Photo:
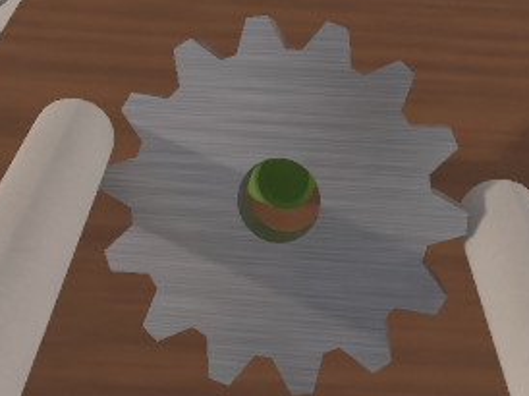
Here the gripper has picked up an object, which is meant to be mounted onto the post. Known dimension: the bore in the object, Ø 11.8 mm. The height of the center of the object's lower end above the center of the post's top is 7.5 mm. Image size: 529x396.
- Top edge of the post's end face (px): x=286, y=158
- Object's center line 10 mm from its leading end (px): x=280, y=198
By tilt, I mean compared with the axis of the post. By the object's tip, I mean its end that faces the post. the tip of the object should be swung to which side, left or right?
left
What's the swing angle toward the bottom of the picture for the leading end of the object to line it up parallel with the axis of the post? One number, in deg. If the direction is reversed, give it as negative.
5
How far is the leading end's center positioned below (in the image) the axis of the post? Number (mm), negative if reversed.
1.7
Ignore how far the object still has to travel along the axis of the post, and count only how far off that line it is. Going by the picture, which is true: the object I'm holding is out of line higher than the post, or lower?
lower
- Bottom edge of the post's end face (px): x=287, y=202
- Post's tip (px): x=287, y=180
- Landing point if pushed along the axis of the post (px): x=282, y=191
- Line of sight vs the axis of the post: 5 degrees
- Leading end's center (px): x=286, y=191
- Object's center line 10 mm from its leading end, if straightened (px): x=292, y=192
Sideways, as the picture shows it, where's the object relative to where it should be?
Too far left
